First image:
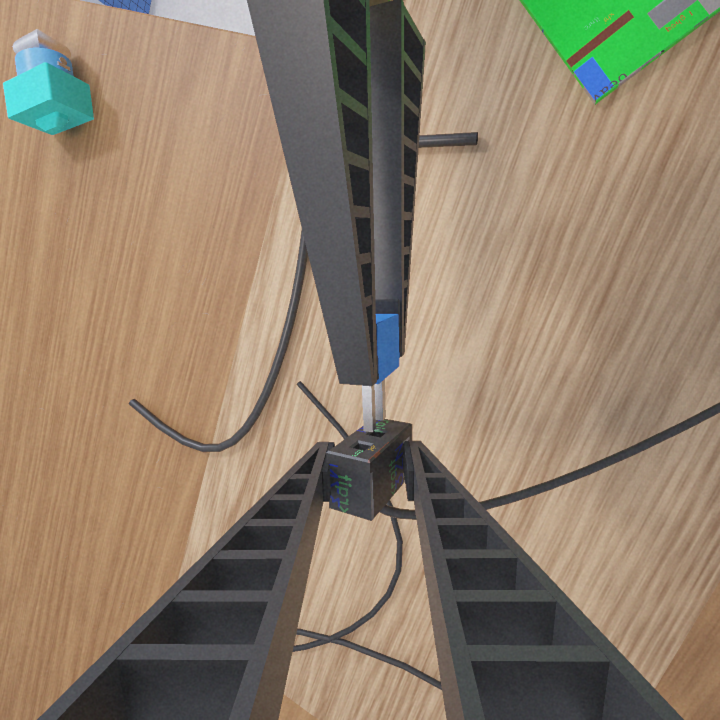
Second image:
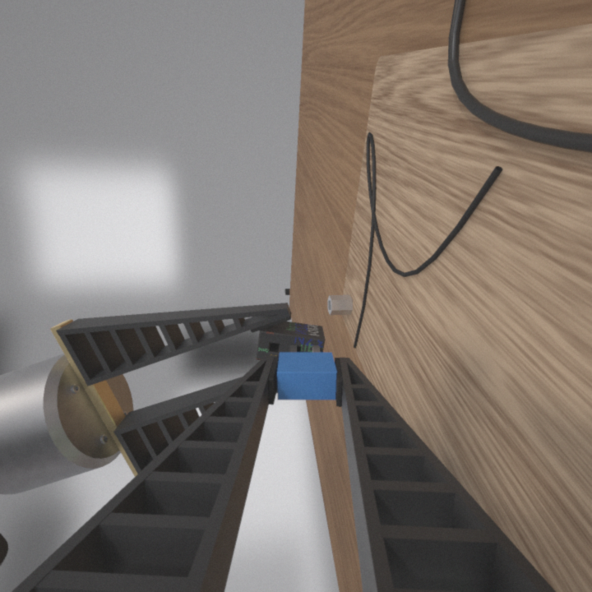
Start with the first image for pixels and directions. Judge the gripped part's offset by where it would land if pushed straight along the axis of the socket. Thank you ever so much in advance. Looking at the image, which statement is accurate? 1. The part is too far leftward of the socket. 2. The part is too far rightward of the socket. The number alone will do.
2

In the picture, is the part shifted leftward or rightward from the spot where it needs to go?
It's shifted rightward.

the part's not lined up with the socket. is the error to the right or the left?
to the right

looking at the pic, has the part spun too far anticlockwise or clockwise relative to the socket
anticlockwise

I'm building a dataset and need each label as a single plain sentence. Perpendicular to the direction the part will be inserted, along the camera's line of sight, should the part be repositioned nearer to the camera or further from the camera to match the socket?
It should be repositioned nearer to the camera.

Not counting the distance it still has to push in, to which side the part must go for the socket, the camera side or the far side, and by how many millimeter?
To the camera side, 10.3 mm.
